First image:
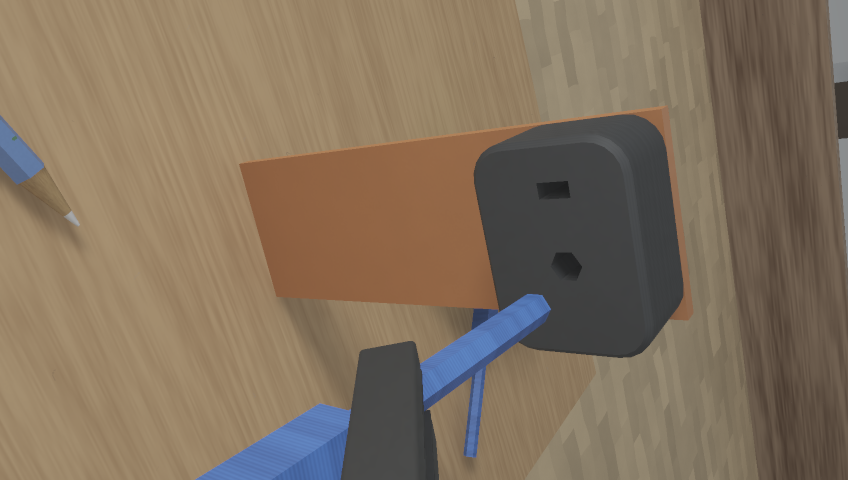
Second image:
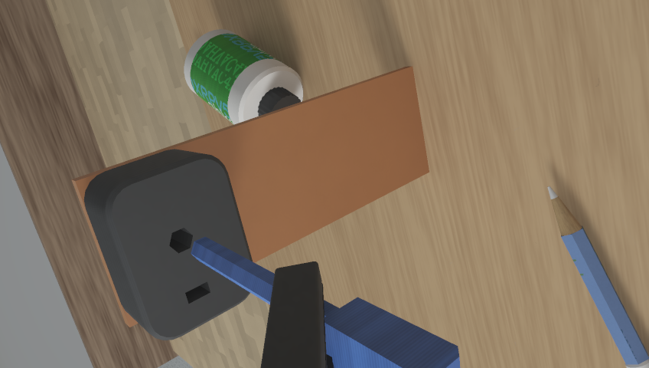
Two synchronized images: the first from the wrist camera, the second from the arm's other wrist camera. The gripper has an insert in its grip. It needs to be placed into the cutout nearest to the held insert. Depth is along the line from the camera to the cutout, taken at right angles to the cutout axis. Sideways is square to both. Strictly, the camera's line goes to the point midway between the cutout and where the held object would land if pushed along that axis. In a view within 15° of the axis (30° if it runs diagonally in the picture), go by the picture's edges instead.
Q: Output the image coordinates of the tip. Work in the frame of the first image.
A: (536, 307)
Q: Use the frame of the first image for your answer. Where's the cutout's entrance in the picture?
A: (566, 266)
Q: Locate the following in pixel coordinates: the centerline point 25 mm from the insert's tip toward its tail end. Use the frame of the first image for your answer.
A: (473, 351)
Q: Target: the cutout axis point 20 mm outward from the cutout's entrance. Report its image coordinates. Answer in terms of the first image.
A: (527, 299)
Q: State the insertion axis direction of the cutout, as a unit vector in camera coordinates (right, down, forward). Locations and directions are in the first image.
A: [0.58, -0.32, 0.75]
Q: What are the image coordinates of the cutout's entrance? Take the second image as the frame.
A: (181, 240)
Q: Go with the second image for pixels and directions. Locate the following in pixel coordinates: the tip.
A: (202, 248)
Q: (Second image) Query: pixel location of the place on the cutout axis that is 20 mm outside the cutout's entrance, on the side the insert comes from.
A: (209, 254)
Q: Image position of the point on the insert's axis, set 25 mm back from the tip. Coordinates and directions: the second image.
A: (249, 275)
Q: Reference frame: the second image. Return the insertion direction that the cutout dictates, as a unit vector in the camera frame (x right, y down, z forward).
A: [-0.61, -0.11, 0.78]
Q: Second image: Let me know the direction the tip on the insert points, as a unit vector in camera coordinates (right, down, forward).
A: [-0.64, -0.17, 0.75]
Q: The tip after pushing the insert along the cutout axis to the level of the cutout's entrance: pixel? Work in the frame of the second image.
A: (175, 235)
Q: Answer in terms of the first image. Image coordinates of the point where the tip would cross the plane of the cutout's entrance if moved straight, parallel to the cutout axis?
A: (572, 275)
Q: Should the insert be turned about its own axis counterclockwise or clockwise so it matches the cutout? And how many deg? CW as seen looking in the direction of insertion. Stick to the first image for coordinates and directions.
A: 2° counterclockwise
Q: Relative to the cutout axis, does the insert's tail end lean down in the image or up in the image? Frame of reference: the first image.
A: up
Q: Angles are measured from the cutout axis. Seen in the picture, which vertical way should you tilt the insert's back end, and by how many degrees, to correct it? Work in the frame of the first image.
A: Down, 4°
